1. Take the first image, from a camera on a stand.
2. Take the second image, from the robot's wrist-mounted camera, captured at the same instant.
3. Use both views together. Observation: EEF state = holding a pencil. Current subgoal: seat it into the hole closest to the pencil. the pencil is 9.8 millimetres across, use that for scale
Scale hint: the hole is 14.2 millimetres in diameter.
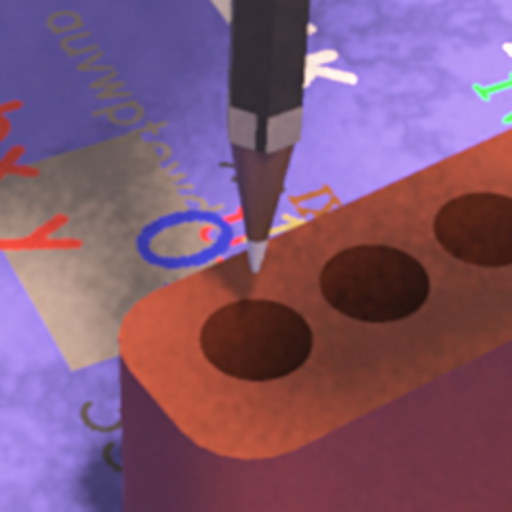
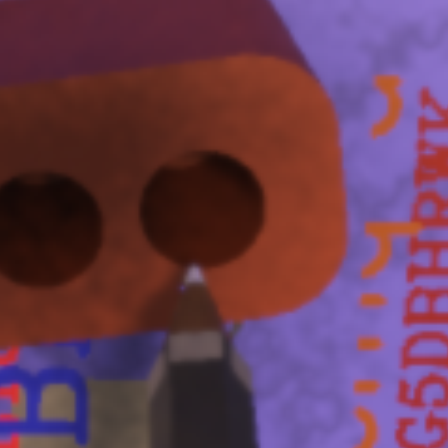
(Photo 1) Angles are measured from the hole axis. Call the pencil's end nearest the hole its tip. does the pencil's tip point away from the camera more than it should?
no
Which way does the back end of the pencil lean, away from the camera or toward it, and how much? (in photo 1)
Away from the camera, 6 degrees.
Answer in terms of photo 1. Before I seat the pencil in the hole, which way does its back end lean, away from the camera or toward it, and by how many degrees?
Away from the camera, by 6 degrees.
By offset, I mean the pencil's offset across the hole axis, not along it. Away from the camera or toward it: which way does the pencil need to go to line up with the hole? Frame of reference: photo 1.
toward
